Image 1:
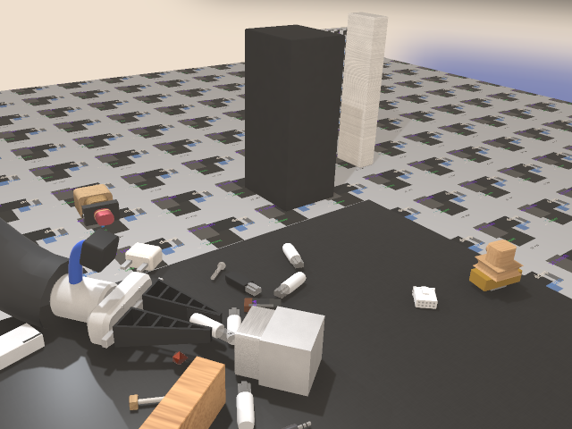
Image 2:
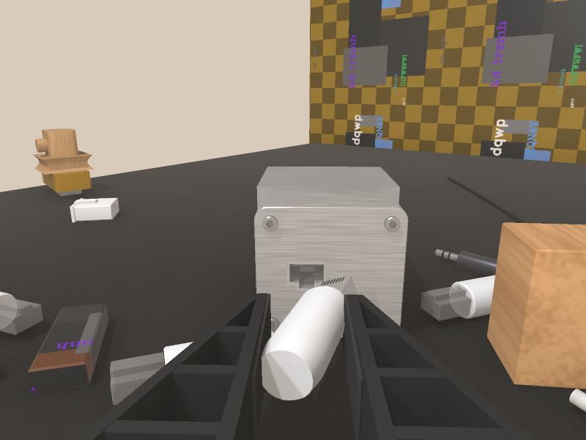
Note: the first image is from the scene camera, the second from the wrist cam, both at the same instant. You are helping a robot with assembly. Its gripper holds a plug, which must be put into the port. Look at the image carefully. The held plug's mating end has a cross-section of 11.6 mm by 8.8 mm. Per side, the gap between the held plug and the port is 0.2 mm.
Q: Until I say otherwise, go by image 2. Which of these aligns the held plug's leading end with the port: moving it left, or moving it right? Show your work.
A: Tip at (337, 288), port at (306, 273)
Gap along the axis ≈ 12.0 mm
Pushed straight in, it lands at (335, 273)
Its miss has a component of 28.8 px right
Scale that way ≈ 2.86 px/mm
Offset = 28.8 / 2.86 = 10.1 mm
Answer: left
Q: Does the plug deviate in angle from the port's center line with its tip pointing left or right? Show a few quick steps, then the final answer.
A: Tip at (337, 288)
30 mm back along its center line: (310, 333)
If it were straight, that would be at (345, 338)
The difference has a component of 34.6 px left
At about 3.86 px/mm, that's 34.6 / 3.86 = 9.0 mm
Its rear end leans asin(9.0 / 30) = 17° that way, so its tip points right
Answer: right
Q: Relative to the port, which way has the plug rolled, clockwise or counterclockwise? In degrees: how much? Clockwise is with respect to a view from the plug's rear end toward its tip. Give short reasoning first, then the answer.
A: Across its tip, its midline runs from (333, 275) to (342, 300)
Matched to the port, that would run from (338, 275) to (337, 300)
So it's rolled about 21° counterclockwise
Answer: 21 deg counterclockwise
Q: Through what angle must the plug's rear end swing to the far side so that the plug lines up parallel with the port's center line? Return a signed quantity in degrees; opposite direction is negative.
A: 2
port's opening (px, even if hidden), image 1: (246, 333)
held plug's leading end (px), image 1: (231, 337)
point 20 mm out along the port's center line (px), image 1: (227, 329)
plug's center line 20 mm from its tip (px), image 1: (215, 329)
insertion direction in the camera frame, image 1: [0.96, 0.15, -0.24]
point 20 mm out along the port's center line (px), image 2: (306, 299)
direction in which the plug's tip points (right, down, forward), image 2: [0.33, -0.25, 0.91]
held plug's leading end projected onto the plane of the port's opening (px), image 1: (243, 339)
